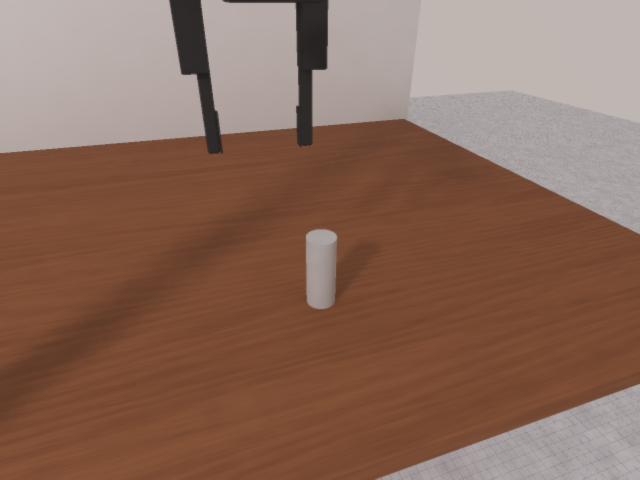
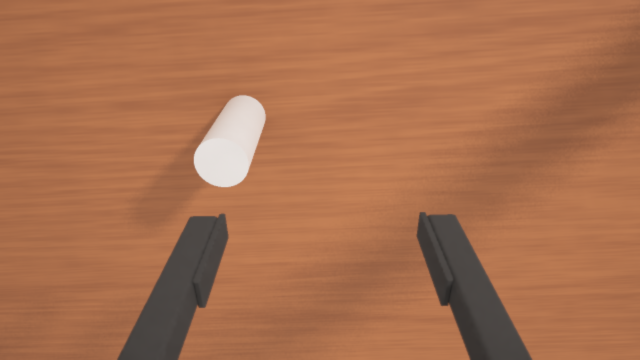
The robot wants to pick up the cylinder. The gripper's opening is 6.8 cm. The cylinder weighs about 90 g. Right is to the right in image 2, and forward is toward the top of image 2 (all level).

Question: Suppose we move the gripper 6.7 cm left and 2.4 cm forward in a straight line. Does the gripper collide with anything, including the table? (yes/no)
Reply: no
